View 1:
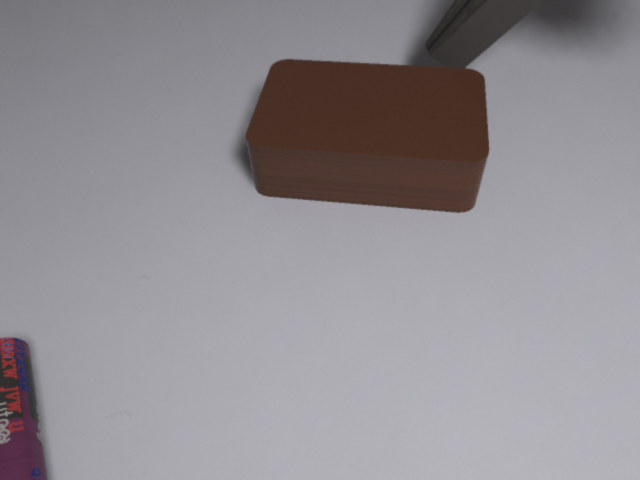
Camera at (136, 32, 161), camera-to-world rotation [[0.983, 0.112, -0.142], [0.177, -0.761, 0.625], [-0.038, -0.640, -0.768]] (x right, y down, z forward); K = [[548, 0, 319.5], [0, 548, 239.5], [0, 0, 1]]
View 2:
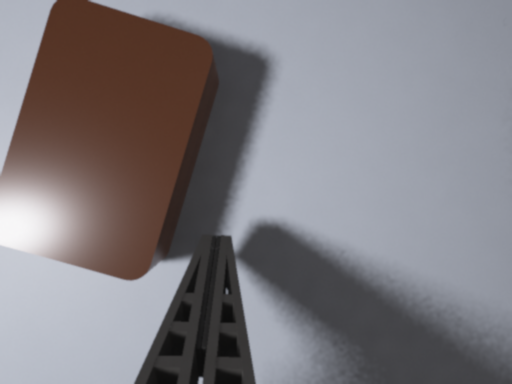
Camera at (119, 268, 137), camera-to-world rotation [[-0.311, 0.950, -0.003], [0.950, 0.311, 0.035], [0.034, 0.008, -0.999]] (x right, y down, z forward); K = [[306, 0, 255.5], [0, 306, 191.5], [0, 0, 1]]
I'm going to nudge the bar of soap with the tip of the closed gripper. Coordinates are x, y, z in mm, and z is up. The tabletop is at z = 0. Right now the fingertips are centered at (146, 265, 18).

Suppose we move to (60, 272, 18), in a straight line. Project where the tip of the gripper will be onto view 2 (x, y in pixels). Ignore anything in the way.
(304, 48)

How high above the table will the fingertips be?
18 mm

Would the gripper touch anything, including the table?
No

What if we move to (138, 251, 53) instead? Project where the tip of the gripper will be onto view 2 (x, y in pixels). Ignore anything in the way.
(168, 235)

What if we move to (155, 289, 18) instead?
(270, 292)

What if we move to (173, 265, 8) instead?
(199, 308)
